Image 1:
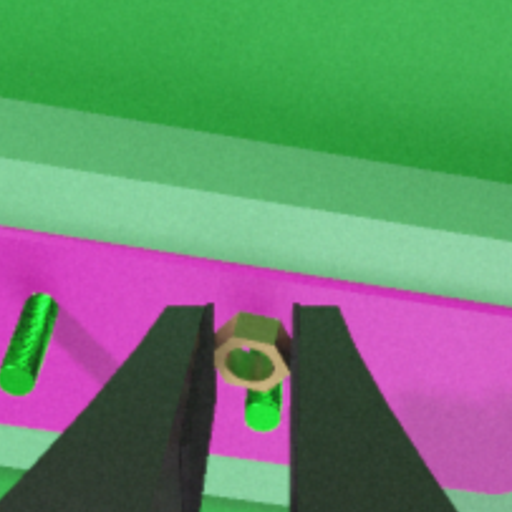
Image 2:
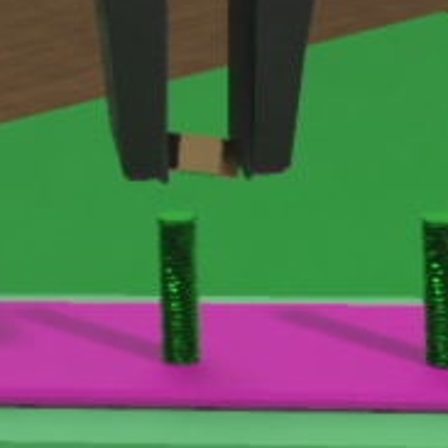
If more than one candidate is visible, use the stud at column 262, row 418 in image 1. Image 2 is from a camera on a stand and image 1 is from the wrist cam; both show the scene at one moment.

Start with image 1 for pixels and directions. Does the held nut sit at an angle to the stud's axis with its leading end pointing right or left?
Right
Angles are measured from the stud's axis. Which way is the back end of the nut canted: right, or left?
It's canted left.
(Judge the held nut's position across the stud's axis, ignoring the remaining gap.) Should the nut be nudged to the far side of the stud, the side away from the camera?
Yes
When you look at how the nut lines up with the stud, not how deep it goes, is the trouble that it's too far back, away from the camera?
No
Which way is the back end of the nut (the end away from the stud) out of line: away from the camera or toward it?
Away from the camera
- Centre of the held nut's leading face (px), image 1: [256, 337]
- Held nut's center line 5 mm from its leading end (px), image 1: [249, 364]
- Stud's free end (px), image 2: [176, 215]
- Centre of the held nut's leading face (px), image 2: [198, 173]
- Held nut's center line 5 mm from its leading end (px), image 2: [201, 136]
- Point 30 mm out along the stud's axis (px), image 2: [171, 11]
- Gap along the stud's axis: 12.4 mm
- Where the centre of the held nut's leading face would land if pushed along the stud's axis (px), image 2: [200, 263]
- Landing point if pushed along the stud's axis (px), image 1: [259, 289]
